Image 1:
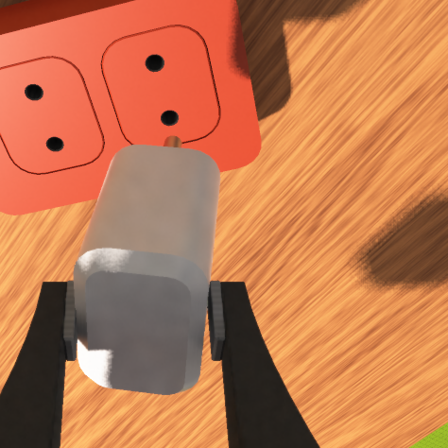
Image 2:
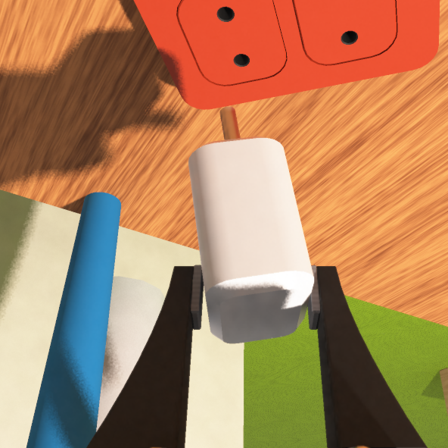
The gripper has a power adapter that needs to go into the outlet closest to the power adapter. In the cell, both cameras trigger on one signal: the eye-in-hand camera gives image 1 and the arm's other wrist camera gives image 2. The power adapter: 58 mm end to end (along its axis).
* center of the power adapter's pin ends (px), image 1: (171, 175)
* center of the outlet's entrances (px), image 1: (162, 91)
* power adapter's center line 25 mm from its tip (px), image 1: (159, 233)
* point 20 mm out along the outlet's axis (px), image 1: (164, 126)
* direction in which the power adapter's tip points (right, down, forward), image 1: [0.14, -0.60, 0.78]
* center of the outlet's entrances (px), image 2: (234, 38)
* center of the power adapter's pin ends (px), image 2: (228, 132)
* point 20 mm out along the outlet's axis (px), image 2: (233, 80)
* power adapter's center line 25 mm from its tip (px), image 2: (240, 204)
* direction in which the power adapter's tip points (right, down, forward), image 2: [-0.16, -0.86, 0.48]
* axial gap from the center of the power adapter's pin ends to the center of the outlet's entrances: 42.6 mm
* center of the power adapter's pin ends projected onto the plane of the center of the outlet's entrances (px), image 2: (230, 37)
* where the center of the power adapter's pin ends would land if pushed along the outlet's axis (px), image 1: (166, 92)

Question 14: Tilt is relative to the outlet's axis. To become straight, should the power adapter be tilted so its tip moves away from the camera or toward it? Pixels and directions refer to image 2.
It should be tilted so its tip moves away from the camera.

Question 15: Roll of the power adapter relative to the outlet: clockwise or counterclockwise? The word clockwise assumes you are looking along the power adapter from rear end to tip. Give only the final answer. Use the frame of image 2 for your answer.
clockwise

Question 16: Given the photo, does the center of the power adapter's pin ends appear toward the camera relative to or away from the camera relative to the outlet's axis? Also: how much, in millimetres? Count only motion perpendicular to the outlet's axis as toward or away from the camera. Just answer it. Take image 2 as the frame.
toward, 0.3 mm

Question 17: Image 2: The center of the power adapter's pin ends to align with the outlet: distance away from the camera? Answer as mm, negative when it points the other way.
0.3

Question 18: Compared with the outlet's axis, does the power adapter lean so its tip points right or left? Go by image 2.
left

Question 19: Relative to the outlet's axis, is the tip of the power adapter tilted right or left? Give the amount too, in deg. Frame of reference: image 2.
left, 9.0°

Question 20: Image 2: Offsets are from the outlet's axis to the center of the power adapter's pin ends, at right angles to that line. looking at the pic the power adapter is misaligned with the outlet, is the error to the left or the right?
to the left

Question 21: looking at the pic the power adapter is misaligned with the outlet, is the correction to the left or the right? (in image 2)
to the right

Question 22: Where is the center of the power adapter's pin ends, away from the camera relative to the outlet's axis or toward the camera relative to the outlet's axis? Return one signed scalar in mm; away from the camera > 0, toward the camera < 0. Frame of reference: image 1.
0.5

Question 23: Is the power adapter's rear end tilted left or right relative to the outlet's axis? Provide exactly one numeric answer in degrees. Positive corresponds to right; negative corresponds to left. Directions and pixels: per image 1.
-8.6

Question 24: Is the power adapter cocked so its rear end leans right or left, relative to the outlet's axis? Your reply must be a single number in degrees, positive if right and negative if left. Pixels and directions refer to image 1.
-8.6
